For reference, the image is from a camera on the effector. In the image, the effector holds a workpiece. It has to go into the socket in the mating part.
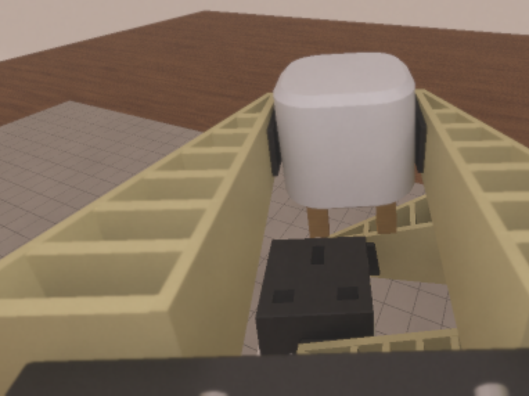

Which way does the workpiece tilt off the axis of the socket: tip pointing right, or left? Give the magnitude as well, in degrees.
right, 2°

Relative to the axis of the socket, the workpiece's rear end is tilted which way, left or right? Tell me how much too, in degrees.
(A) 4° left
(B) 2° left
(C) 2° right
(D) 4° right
B

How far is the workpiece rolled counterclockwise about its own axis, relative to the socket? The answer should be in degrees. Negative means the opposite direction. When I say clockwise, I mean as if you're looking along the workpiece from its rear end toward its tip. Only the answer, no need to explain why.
-1

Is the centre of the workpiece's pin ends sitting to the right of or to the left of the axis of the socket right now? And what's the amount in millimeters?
right, 13.7 mm

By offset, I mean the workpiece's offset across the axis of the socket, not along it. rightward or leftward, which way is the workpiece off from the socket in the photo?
rightward

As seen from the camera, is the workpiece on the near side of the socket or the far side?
far

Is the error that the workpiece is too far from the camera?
Yes

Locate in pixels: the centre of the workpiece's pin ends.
(352, 211)

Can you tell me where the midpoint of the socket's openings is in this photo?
(316, 271)

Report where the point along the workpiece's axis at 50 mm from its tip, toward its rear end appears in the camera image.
(344, 81)

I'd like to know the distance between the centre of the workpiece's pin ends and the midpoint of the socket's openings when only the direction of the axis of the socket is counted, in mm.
23.4 mm

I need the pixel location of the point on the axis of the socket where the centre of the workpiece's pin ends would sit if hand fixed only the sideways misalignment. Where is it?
(313, 219)

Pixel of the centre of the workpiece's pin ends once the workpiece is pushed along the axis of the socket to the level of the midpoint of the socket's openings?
(353, 263)

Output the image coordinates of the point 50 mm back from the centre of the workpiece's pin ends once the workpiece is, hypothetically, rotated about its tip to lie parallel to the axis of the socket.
(349, 80)
